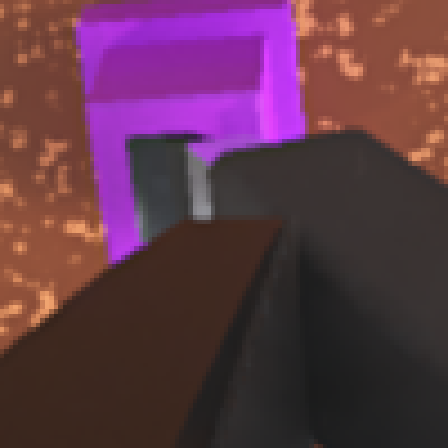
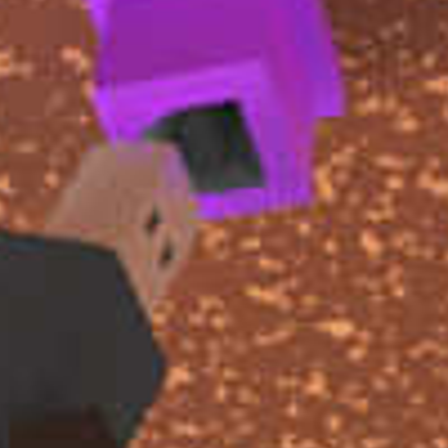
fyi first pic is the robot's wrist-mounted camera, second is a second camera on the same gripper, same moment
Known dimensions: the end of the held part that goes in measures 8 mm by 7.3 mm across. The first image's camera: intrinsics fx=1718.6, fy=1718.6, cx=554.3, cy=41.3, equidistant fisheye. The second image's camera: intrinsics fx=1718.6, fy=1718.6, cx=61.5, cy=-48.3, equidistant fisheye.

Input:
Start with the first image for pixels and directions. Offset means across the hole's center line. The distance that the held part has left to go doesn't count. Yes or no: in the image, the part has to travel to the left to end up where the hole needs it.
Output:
Yes
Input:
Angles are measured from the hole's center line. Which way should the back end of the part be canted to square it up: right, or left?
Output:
It should be canted left.
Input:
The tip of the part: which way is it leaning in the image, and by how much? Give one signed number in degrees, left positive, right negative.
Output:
20°
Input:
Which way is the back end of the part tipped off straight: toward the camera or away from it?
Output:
The back end is tipped toward the camera.
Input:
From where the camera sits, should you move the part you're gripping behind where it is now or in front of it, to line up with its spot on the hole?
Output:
Behind
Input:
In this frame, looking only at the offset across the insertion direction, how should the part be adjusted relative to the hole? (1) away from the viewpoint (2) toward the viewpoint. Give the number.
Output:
1
